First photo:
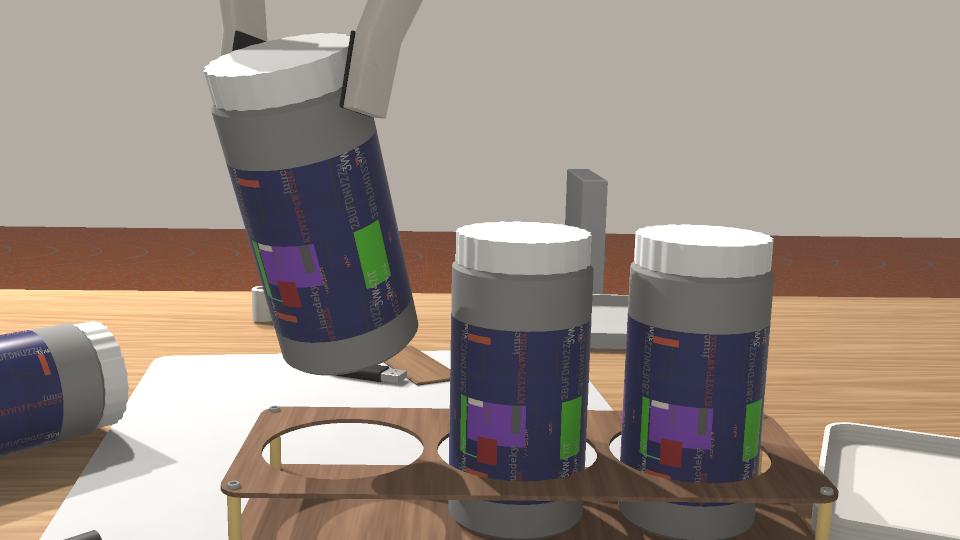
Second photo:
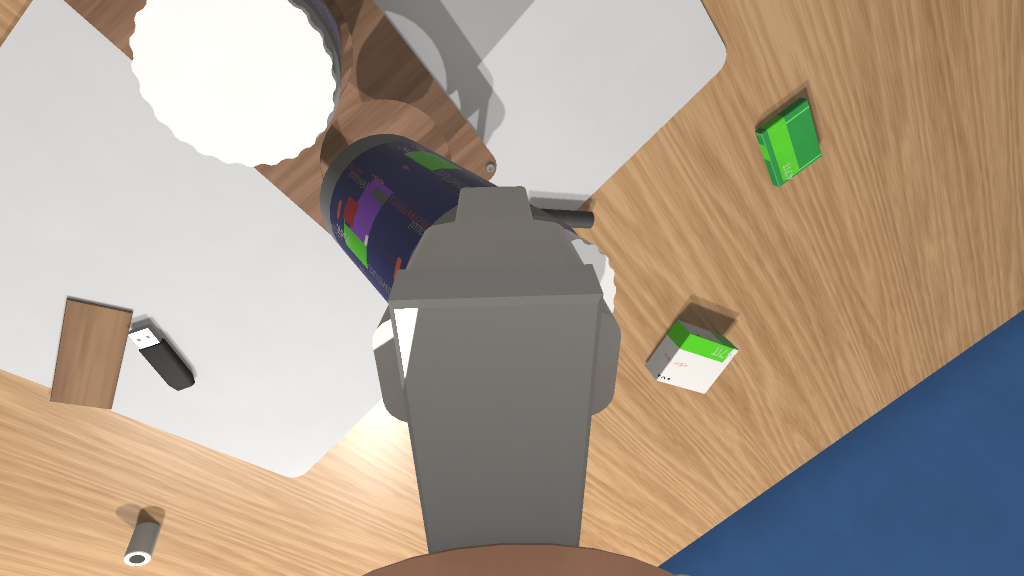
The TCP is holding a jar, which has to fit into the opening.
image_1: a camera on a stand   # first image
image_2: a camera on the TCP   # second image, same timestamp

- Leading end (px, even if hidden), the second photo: [383, 197]
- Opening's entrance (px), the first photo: [343, 446]
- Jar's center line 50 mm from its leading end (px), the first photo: [323, 229]
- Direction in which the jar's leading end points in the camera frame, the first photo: [0.16, 0.89, 0.44]
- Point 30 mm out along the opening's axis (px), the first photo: [343, 377]
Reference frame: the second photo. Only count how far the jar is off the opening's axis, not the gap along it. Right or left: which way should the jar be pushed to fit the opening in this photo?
It should be pushed to the right.
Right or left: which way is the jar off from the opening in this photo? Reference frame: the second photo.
It's off to the left.
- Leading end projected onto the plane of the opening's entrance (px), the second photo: [377, 167]
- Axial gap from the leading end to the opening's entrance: 0.0447 m
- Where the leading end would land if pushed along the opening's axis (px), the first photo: [351, 442]
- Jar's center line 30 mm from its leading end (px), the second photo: [411, 220]
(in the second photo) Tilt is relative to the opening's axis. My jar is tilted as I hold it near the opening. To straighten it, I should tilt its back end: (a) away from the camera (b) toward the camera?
b
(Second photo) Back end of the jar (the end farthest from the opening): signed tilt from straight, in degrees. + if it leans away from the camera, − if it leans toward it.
2°
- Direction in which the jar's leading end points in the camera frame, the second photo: [-0.56, -0.43, 0.71]
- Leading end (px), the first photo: [351, 339]
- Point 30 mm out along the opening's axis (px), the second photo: [392, 185]
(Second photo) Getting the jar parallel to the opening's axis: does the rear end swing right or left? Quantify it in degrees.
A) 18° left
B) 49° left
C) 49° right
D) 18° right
A
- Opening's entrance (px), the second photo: [388, 166]
